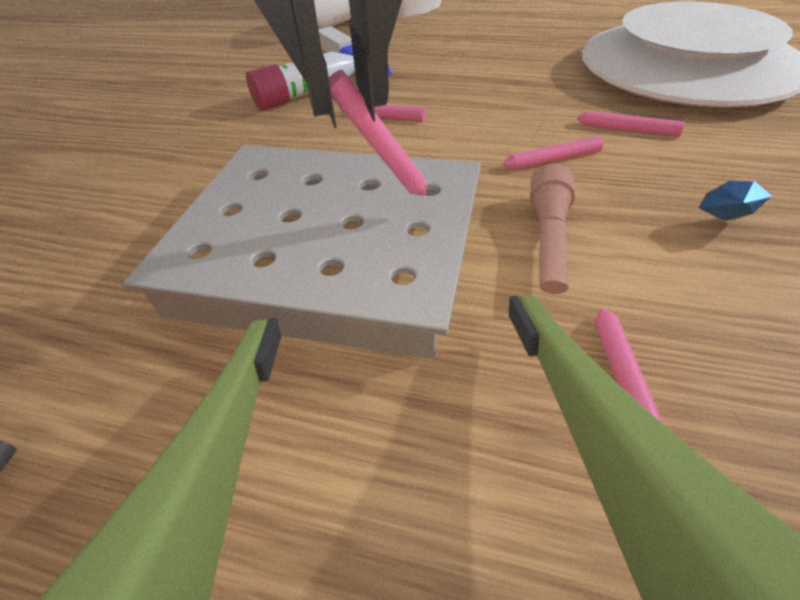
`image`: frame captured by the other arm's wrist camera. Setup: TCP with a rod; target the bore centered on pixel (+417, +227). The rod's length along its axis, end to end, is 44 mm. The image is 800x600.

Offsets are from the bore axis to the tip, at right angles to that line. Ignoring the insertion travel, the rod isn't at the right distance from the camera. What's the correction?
Bring it closer to the camera.
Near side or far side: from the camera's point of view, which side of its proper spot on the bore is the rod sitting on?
Far side
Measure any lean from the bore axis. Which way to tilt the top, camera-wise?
Away from the camera.
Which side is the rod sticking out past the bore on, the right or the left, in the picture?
right
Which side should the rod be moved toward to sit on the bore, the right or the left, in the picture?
left
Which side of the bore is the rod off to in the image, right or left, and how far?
Right, 2.1 mm
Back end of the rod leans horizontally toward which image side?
Left
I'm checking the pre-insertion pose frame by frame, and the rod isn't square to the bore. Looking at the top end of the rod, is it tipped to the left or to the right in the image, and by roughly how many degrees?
To the left, about 30°
